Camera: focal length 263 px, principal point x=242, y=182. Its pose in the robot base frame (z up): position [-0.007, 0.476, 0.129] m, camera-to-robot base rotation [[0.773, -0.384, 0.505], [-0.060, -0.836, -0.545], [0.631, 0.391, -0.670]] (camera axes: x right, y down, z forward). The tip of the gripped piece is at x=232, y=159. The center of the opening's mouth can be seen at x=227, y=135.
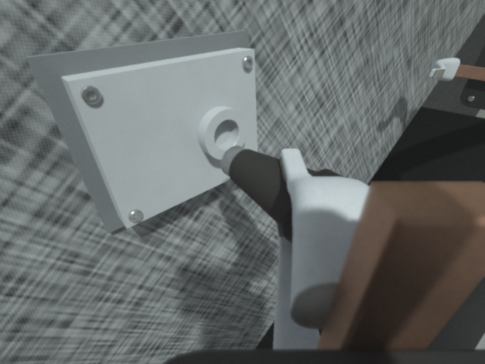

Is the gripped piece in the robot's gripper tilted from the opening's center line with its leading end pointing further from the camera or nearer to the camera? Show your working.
If it were straight, the gripped piece would be seen about 44° from end-on
It's seen about 49° from end-on
Its rear end leans 49 - 44 = 5° further from the camera, so its leading end points nearer to the camera
So: Nearer

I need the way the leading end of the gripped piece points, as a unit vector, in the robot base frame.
[-0.05, 0.08, -1.00]

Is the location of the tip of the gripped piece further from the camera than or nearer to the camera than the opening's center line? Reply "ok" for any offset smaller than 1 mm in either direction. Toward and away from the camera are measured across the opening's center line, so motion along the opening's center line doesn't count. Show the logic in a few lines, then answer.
Leading end at x=232, y=159, opening at x=227, y=135
Gap along the axis ≈ 15.6 mm
Pushed straight in, it lands at x=213, y=149
Its miss has a component of 5.9 px nearer to the camera
Scale that way ≈ 1.53 px/mm
Offset = 5.9 / 1.53 = 3.9 mm
So: Nearer

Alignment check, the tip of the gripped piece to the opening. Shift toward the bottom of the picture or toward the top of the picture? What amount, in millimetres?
9.6 mm up

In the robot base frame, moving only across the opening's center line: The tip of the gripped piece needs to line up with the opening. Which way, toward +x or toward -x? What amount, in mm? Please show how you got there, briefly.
Move toward the bottom of the picture ≈ -9.6 mm, along [-0.64, -0.77, 0.00]
Move further from the camera ≈ 3.9 mm, along [0.77, -0.64, 0.00]
x: -9.6 × -0.64 + 3.9 × 0.77 = 9.1 mm
So: 9.1 mm +x

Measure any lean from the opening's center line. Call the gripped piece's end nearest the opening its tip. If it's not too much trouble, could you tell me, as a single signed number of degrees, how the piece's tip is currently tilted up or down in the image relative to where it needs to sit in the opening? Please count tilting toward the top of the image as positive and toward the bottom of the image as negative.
+2°

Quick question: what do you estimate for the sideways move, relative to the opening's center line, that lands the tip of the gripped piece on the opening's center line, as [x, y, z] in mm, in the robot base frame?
[9.1, 4.9, 0.0]
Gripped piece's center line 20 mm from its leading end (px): x=263, y=178
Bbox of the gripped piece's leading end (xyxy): [220, 145, 243, 173]
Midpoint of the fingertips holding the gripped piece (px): x=285, y=185
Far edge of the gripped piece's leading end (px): x=241, y=163
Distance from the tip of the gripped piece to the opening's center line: 10.3 mm
